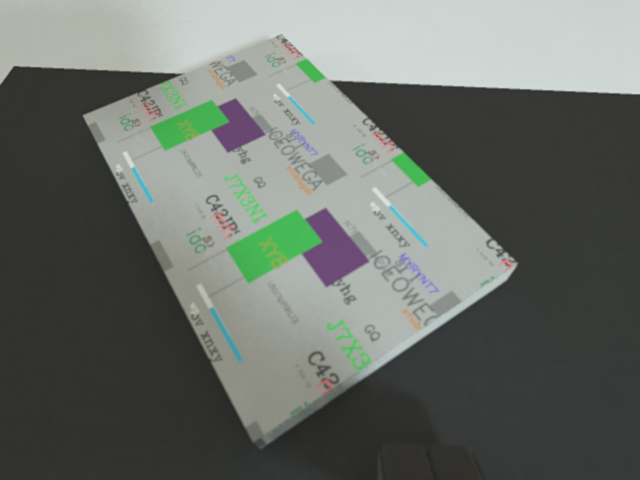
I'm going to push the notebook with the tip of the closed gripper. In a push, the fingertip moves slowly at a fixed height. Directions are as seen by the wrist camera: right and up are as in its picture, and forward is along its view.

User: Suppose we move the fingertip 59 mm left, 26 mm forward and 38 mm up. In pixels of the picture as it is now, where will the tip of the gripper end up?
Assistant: (202, 299)

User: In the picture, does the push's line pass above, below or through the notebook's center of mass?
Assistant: Below it

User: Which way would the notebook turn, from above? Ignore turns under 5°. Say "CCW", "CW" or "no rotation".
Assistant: CW

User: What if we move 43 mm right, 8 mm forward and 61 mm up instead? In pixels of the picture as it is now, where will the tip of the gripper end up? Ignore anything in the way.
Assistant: (587, 218)

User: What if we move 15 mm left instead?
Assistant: (361, 474)
